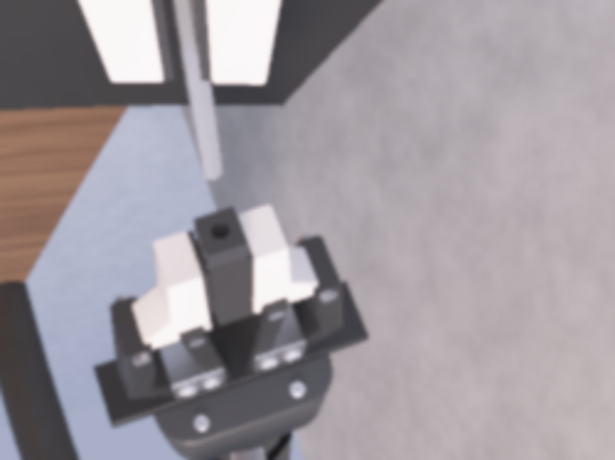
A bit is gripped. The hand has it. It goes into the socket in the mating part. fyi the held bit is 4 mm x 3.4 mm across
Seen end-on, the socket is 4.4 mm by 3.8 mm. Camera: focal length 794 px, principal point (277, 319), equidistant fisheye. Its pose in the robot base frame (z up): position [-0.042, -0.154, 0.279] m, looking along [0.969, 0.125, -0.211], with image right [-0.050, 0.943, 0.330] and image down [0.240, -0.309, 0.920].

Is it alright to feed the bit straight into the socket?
Yes. It's lined up and straight, so push it straight in.
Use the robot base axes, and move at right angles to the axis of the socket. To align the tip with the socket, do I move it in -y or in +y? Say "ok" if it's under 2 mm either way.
ok
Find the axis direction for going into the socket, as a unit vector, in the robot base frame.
[0.99, 0.00, 0.16]
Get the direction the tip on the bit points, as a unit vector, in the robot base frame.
[0.99, 0.01, 0.16]
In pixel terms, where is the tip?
(212, 172)
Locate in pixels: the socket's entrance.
(220, 230)
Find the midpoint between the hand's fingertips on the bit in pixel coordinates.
(190, 49)
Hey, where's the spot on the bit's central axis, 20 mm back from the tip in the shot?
(201, 106)
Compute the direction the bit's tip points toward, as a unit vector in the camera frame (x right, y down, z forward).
[0.01, 0.39, 0.92]
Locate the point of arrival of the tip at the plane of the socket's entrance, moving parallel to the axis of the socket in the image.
(220, 230)
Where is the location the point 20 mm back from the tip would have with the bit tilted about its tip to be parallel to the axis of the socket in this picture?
(203, 106)
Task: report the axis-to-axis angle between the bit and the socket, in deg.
1°
